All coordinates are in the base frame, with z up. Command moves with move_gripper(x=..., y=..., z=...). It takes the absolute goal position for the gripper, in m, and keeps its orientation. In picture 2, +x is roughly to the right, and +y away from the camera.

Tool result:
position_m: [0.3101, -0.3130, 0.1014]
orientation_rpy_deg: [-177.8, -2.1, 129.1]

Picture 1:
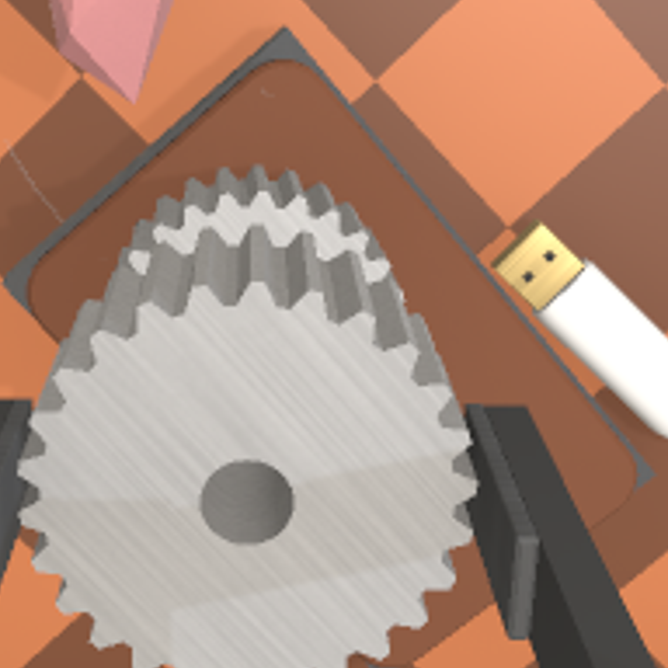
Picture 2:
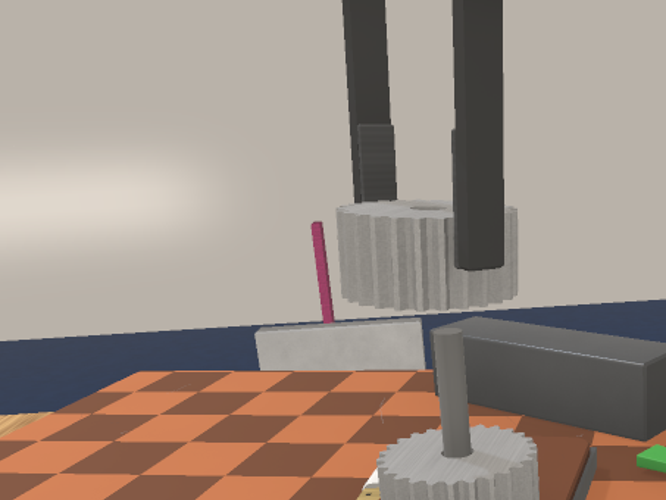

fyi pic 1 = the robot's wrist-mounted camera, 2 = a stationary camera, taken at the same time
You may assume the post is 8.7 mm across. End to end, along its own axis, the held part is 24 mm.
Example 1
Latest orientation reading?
[-177.8, -2.1, 129.1]
